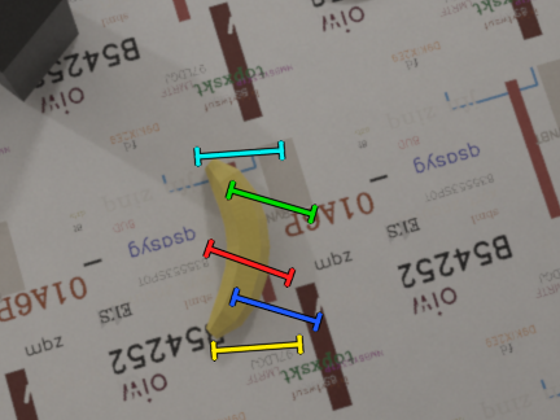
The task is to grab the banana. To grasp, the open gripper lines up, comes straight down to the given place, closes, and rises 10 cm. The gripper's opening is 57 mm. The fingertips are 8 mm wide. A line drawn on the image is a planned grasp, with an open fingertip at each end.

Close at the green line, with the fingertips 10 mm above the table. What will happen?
A finger hits the banana on the way in.
